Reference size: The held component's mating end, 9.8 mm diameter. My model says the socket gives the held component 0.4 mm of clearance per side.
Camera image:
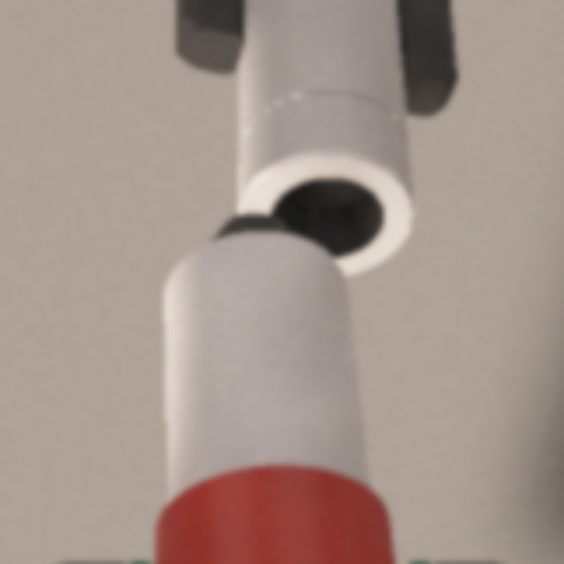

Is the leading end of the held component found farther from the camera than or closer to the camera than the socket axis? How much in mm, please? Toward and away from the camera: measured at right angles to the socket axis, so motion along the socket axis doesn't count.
Closer, 6.8 mm

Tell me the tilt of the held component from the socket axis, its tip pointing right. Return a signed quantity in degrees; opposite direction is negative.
-3

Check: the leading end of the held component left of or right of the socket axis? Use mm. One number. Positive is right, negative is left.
-6.5

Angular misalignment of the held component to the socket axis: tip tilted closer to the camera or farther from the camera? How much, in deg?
0°
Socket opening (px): [327, 219]
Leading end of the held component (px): [252, 235]
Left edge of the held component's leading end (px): [219, 237]
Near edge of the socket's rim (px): [327, 176]
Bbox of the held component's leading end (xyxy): [219, 211, 285, 258]
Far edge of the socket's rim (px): [326, 260]
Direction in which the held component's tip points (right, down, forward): [-0.06, -0.81, 0.58]
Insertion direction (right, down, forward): [-0.01, -0.81, 0.58]
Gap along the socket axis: 8.4 mm
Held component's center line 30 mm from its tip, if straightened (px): [253, 542]
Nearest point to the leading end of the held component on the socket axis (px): [330, 288]
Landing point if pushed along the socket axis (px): [252, 165]
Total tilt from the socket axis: 3°
